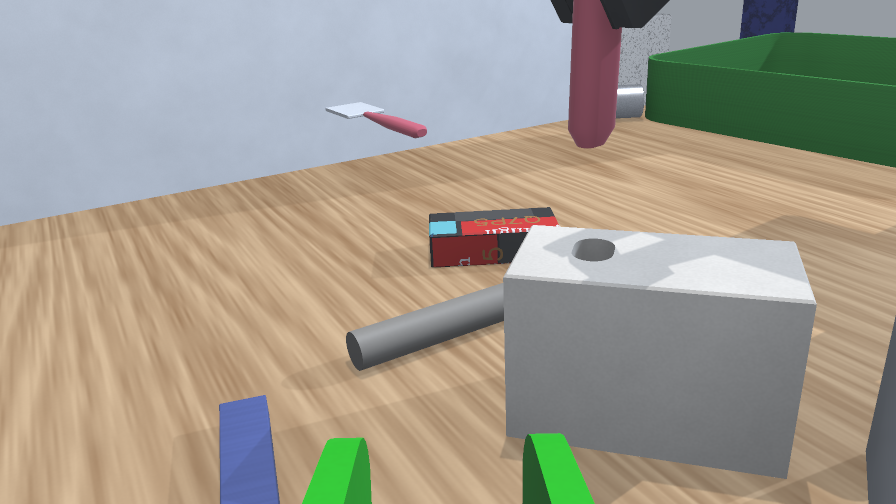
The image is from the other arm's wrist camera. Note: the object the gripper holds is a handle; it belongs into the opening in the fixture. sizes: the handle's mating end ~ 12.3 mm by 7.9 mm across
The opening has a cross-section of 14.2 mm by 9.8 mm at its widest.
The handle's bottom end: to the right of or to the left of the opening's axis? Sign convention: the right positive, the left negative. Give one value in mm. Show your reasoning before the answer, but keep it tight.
Lower end at x=590, y=144, opening at x=593, y=249
Gap along the axis ≈ 23.9 mm
Pushed straight in, it lands at x=587, y=238
Its miss has a component of 6.2 px to the left
Scale that way ≈ 4.18 px/mm
Offset = 6.2 / 4.18 = 1.5 mm
=> -1.5
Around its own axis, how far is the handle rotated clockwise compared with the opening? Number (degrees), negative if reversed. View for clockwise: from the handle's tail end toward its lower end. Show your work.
Across its lower end, its midline runs from x=583, y=142 to x=598, y=146
Matched to the opening, that would run from x=580, y=143 to x=600, y=144
So it's rolled about 35° clockwise
=> +35
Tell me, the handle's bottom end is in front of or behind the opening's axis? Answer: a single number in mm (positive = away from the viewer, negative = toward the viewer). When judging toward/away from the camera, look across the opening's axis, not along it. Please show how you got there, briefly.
Lower end at x=590, y=144, opening at x=593, y=249
Gap along the axis ≈ 23.9 mm
Pushed straight in, it lands at x=587, y=238
Its miss has a component of 10.8 px away from the viewer
Scale that way ≈ 1.56 px/mm
Offset = 10.8 / 1.56 = 6.9 mm
=> +6.9
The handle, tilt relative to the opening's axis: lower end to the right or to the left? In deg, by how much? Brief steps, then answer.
Lower end at x=590, y=144
20 mm back along its center line: x=595, y=57
If it were straight, that would be at x=593, y=57
The difference has a component of 2.2 px to the right
At about 4.55 px/mm, that's 2.2 / 4.55 = 0.5 mm
Its tail end leans asin(0.5 / 20) = 1° that way, so its lower end points to the left
=> Left, 1°
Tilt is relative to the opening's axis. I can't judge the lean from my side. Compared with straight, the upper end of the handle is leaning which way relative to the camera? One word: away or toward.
toward
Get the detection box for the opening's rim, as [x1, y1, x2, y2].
[571, 238, 615, 261]
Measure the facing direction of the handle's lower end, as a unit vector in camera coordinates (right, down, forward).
[0.03, 0.90, 0.42]
